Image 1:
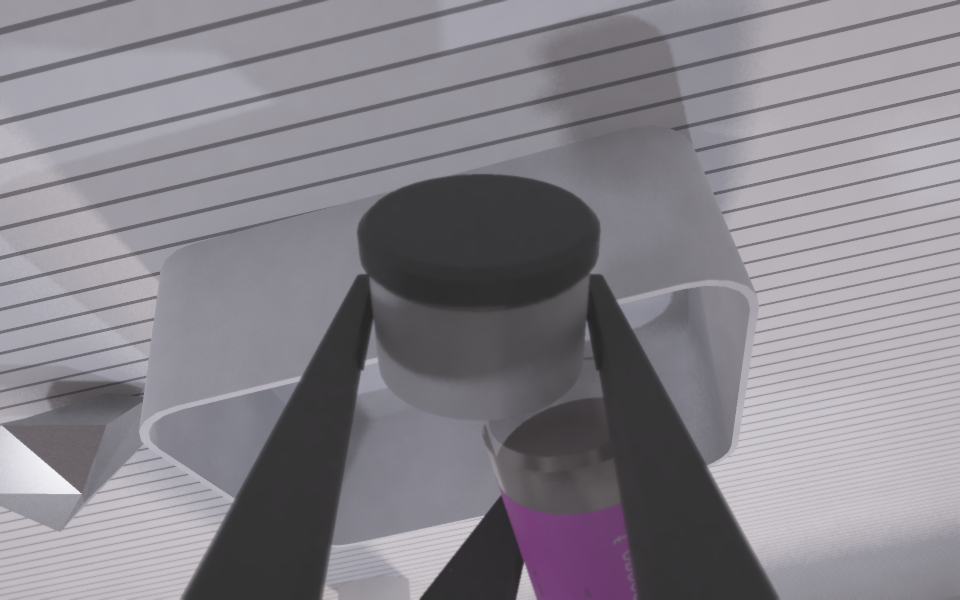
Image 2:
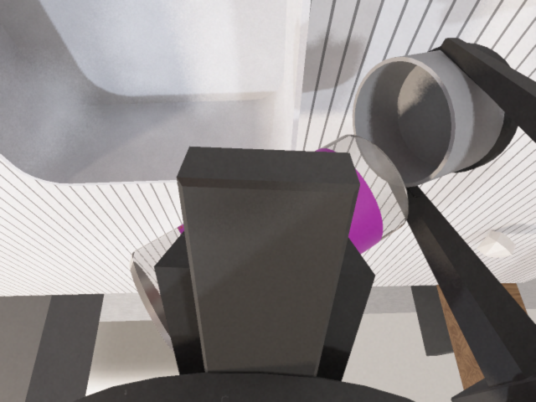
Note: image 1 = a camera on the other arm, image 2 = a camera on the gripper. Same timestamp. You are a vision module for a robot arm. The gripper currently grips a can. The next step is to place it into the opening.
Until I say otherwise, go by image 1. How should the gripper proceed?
Swing the can's back end 15 degrees to the left and 4 degrees away from the viewer, pivoting on its leading end. Shift the can 19 mm to the left and 7 mm away from the viewer. Then guide it straight in.
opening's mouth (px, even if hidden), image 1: [480, 354]
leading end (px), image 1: [568, 402]
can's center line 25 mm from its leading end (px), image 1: [593, 493]
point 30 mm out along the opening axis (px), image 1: [482, 460]
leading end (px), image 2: [371, 180]
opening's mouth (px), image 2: [396, 125]
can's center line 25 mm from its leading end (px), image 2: [315, 214]
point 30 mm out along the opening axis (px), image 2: [326, 143]
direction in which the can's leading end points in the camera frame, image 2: [0.84, -0.48, 0.24]
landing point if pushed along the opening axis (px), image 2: [385, 176]
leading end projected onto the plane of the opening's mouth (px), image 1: [570, 375]

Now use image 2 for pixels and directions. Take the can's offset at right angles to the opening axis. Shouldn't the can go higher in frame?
Yes

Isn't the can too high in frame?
No
